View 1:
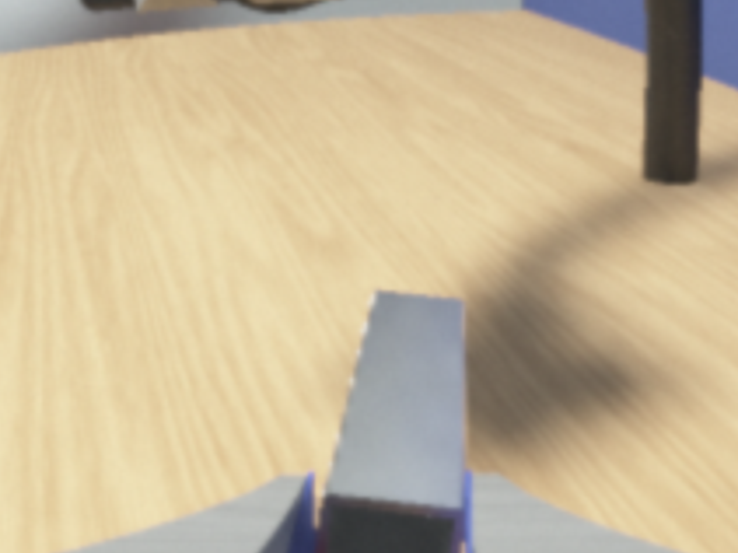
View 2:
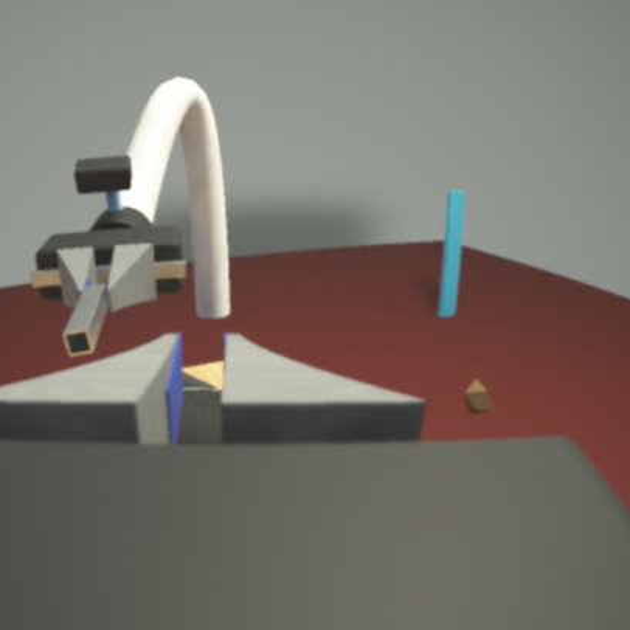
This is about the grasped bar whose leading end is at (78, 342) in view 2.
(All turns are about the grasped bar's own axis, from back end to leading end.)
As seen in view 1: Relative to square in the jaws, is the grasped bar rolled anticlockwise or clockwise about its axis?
clockwise
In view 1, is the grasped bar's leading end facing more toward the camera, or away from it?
away
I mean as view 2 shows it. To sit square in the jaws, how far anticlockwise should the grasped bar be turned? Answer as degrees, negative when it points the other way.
-7
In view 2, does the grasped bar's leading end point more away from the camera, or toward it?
toward
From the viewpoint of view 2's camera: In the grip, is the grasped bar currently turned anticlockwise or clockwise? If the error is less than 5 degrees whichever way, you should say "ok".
anticlockwise
